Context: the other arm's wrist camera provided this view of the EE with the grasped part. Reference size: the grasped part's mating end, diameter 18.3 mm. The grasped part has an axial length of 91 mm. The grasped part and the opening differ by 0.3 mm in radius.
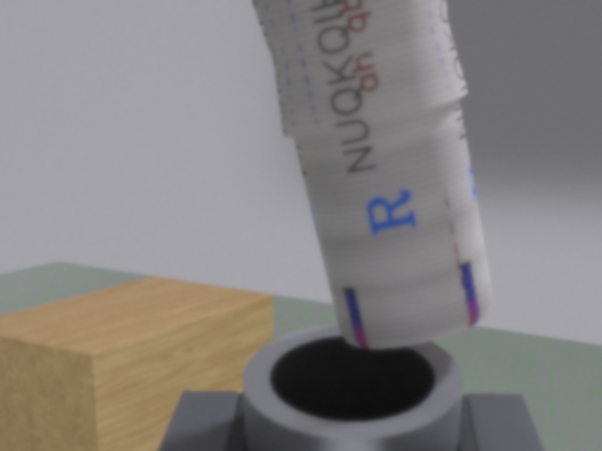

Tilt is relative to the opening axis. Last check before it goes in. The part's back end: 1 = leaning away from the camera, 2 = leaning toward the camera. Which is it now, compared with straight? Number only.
1
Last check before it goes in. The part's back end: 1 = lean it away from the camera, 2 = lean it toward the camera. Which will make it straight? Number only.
2
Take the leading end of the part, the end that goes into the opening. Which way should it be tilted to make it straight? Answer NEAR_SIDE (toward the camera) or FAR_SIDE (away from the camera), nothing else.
FAR_SIDE
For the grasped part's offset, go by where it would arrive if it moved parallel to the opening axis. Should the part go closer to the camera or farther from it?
Closer
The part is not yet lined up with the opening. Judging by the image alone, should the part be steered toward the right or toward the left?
Toward the left
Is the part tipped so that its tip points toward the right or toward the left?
Its tip points toward the right.
